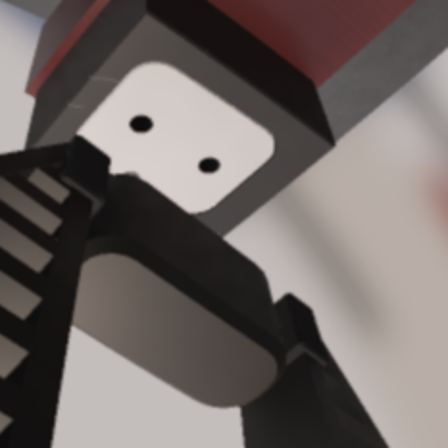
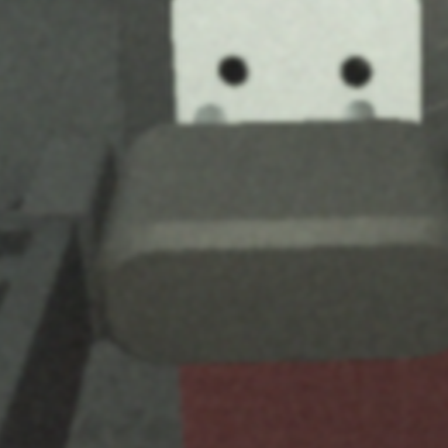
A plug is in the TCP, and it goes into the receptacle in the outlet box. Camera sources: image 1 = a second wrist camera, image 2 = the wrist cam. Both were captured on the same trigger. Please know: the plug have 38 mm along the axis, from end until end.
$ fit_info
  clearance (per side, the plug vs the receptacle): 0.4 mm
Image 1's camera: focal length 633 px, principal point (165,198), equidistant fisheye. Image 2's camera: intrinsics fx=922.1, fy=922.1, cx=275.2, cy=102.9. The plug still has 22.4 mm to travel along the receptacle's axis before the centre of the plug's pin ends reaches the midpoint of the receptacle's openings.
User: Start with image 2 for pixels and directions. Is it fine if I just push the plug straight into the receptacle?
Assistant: No. Tilt the plug's rear end 12° to the left and 13° toward the top of the picture, pivoting on its tip. Move the plug 3.3 mm to the left and 0.9 mm toward the top of the picture. Then guide it straight in.
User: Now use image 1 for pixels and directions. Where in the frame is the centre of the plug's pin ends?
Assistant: (170,210)
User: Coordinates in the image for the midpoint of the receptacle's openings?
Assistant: (176,145)
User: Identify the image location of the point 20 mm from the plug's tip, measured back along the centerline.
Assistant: (171,268)
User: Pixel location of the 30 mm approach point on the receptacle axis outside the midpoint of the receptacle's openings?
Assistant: (182,250)
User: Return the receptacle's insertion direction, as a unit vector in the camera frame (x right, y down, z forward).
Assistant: [-0.02, -0.70, 0.71]
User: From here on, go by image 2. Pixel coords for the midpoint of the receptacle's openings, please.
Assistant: (293,71)
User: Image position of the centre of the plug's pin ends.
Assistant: (284,115)
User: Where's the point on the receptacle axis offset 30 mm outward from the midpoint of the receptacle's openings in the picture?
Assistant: (245,121)
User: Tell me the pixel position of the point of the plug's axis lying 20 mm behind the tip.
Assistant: (287,199)
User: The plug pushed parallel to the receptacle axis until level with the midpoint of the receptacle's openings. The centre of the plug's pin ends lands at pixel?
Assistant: (315,78)
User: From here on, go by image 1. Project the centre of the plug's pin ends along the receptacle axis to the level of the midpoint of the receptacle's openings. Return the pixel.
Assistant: (167,135)
